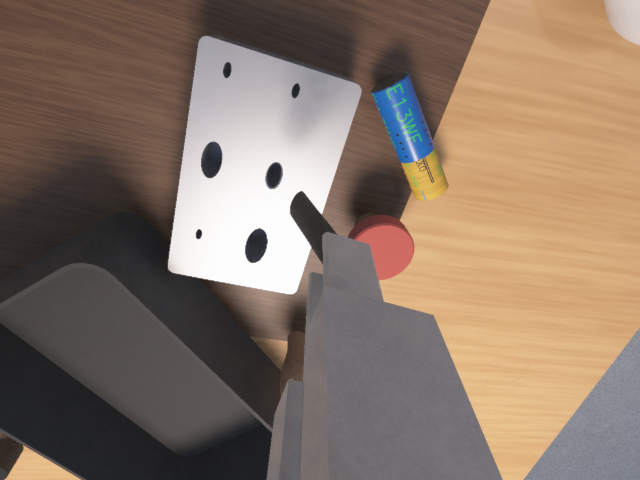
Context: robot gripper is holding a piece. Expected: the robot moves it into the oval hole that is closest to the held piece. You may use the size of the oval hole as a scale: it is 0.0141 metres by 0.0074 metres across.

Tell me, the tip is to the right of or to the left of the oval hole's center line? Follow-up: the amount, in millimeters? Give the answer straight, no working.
right, 11 mm
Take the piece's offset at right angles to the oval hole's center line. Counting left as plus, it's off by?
-11 mm
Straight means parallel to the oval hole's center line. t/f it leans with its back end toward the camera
false
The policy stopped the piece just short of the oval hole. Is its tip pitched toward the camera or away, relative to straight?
Its tip is pitched toward the camera.
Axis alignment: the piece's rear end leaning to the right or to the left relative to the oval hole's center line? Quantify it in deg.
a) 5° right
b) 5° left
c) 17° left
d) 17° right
d
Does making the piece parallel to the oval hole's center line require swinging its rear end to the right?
no
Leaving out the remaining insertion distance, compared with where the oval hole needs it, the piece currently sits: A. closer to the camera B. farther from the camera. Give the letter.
B
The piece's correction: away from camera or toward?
Toward the camera.
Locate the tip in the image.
(297, 204)
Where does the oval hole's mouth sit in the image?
(274, 175)
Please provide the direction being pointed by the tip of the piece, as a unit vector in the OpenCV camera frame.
[-0.38, -0.54, 0.75]
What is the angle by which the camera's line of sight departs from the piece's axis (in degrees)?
35°
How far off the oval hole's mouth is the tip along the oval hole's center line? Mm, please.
33 mm
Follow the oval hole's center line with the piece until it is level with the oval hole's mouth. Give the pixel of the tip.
(294, 179)
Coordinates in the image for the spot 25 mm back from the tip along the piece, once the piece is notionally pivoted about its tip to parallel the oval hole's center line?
(300, 229)
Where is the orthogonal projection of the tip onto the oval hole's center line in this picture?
(273, 200)
